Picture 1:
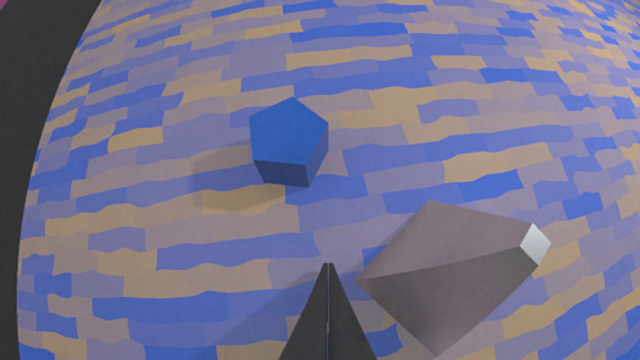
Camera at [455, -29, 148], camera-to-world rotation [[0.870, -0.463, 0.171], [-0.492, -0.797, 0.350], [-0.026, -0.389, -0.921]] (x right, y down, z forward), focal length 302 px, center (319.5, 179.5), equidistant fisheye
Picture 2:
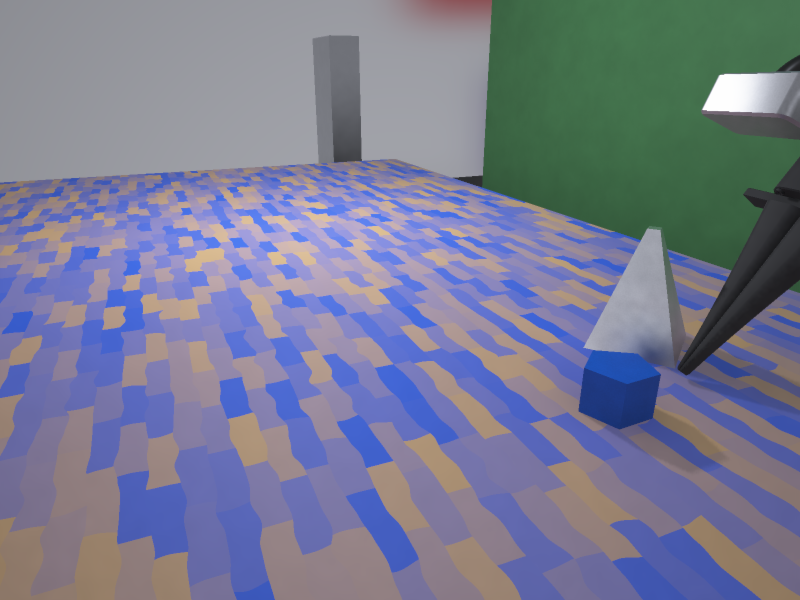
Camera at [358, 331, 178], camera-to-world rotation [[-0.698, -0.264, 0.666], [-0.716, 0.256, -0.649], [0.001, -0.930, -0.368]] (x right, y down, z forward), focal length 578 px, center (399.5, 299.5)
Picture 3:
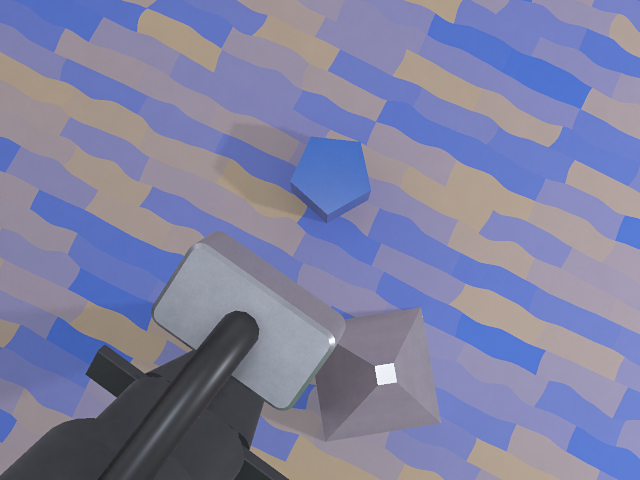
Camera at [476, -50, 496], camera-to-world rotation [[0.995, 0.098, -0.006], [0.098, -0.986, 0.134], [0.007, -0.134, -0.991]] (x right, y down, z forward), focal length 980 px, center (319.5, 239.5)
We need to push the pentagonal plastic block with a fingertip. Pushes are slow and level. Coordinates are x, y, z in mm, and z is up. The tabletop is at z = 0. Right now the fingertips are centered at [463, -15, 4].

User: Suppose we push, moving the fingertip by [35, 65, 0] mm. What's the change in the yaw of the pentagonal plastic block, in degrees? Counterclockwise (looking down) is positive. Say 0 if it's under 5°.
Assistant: 17
